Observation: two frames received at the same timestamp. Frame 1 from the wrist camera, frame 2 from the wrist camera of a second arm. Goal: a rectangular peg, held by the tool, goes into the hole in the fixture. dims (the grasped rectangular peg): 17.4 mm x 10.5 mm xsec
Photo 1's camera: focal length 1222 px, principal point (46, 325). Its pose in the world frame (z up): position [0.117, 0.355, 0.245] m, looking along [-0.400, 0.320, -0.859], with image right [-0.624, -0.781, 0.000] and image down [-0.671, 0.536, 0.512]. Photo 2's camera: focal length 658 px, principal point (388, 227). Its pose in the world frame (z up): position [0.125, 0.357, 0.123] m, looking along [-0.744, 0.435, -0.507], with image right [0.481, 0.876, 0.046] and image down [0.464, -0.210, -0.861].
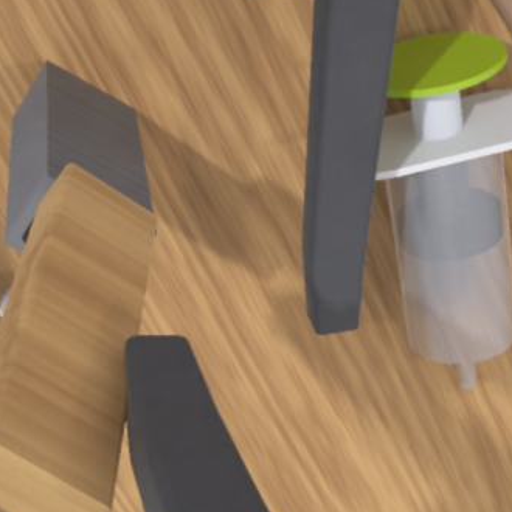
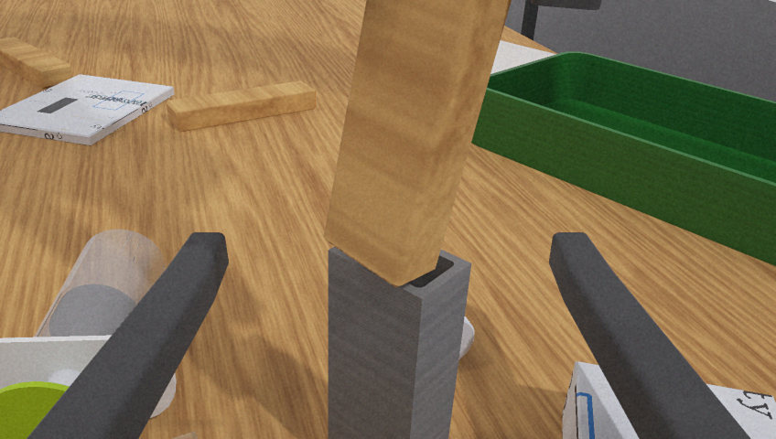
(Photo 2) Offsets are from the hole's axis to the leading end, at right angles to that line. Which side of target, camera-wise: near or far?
Near.
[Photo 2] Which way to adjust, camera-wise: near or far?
Far.
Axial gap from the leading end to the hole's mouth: 4.1 mm
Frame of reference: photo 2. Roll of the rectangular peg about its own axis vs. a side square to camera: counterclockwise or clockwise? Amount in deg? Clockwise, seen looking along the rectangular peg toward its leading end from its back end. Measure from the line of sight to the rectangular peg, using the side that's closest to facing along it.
35° clockwise
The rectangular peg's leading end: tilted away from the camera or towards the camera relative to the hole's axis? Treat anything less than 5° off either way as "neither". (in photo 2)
neither
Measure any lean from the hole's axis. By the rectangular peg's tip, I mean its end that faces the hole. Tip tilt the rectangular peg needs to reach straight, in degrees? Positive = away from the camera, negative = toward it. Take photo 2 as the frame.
+2°
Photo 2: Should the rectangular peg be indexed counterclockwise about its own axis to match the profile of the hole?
Yes
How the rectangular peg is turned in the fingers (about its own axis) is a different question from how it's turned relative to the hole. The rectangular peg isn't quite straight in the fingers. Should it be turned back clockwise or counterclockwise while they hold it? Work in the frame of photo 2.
It should be turned back counterclockwise, 31 degrees.
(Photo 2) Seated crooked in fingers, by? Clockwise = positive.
+31°
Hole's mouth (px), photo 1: (80, 238)
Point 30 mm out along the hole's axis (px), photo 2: (409, 96)
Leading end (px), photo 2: (377, 257)
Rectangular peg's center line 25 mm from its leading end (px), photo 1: (78, 290)
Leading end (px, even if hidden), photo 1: (98, 209)
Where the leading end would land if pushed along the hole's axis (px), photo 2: (376, 277)
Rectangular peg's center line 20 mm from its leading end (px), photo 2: (403, 148)
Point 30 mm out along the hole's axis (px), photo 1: (85, 329)
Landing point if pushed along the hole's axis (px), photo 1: (97, 199)
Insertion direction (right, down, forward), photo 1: [0.00, -0.51, 0.86]
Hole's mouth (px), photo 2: (399, 256)
